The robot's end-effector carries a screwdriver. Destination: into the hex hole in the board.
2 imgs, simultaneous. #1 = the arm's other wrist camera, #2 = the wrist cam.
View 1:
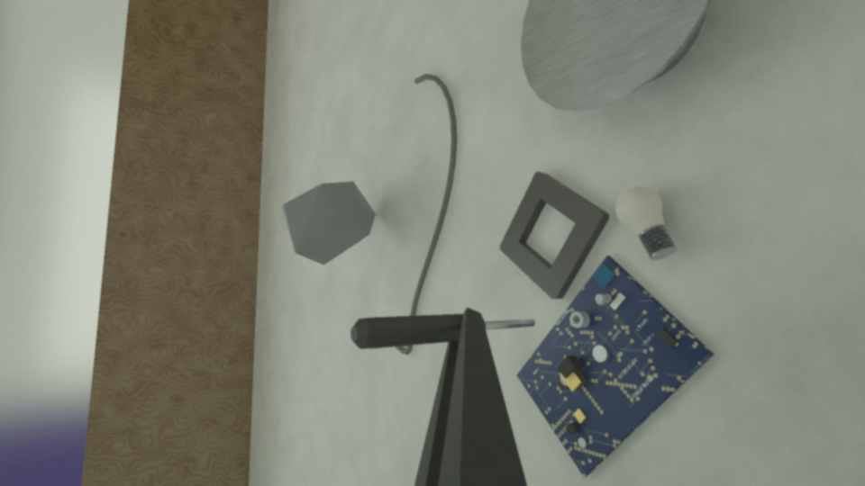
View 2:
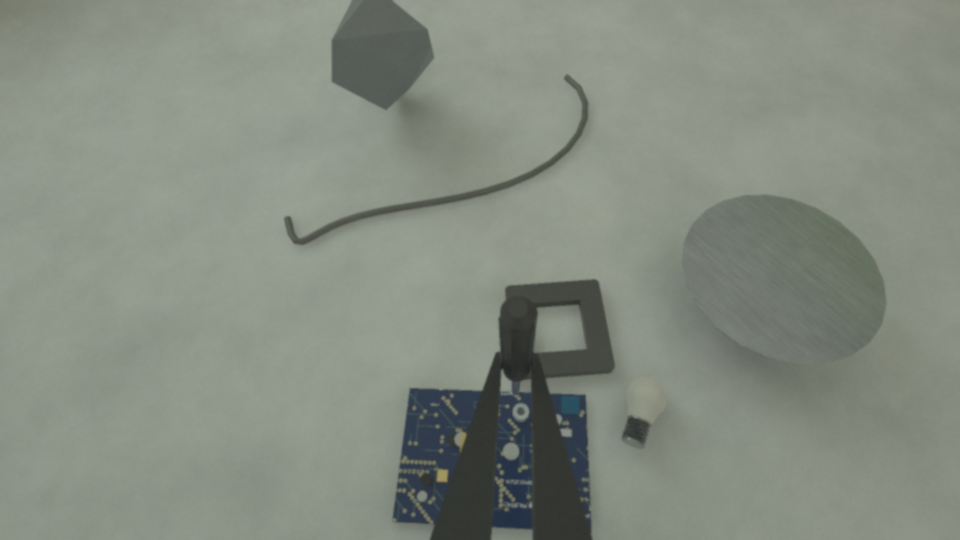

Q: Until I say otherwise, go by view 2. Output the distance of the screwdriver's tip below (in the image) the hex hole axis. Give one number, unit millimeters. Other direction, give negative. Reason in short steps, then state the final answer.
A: Tip at [515, 391], hex hole at [520, 411]
Gap along the axis ≈ 28.8 mm
Pushed straight in, it lands at [515, 407]
Its miss has a component of 3.9 px up in the image
Scale that way ≈ 1.99 px/mm
Offset = 3.9 / 1.99 = 2.0 mm
Answer: -2.0

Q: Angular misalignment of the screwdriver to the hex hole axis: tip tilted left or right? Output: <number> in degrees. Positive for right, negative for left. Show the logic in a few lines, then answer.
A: Tip at [515, 391]
50 mm back along its center line: [516, 356]
If it were straight, that would be at [516, 353]
The difference has a component of 0.1 px right
At about 2.72 px/mm, that's 0.1 / 2.72 = 0.0 mm
Its back end leans asin(0.0 / 50) = 0° that way
Answer: 0

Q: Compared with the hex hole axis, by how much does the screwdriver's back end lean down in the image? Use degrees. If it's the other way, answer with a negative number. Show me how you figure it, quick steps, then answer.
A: Tip at [515, 391]
50 mm back along its center line: [516, 356]
If it were straight, that would be at [516, 353]
The difference has a component of 3.0 px down in the image
At about 2.6 px/mm, that's 3.0 / 2.6 = 1.2 mm
Its back end leans asin(1.2 / 50) = 1° that way, so its tip points up in the image
Answer: +1

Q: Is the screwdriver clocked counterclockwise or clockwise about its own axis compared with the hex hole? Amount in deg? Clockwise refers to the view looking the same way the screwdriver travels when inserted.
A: Hard to tell from this view: probably between 11 degrees clockwise and 20 degrees counterclockwise. A closer look or another angle would help.
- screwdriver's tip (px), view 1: [532, 322]
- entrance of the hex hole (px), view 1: [576, 319]
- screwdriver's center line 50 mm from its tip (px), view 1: [451, 327]
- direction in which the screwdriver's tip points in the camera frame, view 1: [0.79, 0.06, 0.61]
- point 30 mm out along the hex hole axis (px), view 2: [522, 395]
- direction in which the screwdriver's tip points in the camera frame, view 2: [0.03, 0.47, 0.88]
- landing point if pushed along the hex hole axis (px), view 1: [571, 321]

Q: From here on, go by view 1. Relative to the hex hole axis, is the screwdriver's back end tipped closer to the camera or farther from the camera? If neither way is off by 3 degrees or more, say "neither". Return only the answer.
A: neither

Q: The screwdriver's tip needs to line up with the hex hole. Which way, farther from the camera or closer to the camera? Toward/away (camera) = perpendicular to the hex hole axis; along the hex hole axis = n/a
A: closer

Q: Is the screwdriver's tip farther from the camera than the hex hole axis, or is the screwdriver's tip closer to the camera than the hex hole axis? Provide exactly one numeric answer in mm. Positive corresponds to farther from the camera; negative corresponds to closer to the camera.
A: +3.4
